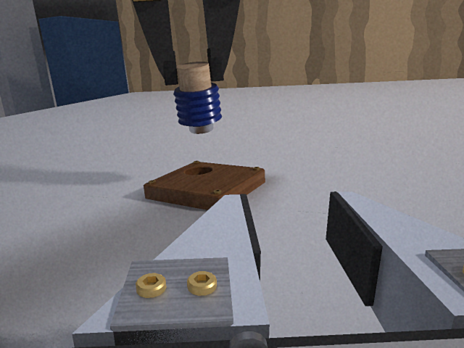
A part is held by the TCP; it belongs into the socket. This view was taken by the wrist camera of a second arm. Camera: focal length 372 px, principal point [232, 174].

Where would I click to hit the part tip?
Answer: [201, 129]
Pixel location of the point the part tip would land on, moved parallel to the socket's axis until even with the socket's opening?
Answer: [205, 168]
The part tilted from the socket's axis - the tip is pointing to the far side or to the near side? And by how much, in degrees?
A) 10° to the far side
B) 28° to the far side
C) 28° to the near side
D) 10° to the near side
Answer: A
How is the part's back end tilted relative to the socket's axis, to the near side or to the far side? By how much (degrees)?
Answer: 10° to the near side
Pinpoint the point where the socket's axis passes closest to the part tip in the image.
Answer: [194, 130]
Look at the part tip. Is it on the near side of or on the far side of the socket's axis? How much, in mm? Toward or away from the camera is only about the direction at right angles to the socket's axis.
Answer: Hard to tell from this view: probably between 5 mm to the near side and 6 mm to the far side. I'd look again from closer, or from another side.
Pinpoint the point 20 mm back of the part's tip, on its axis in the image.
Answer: [197, 103]
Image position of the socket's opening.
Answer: [198, 170]
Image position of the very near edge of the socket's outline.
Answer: [198, 174]
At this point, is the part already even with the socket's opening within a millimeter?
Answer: no
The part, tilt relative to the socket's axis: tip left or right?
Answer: right
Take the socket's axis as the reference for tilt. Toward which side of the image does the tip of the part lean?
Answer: Right
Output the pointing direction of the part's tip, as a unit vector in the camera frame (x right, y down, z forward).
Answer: [0.10, 0.88, 0.46]
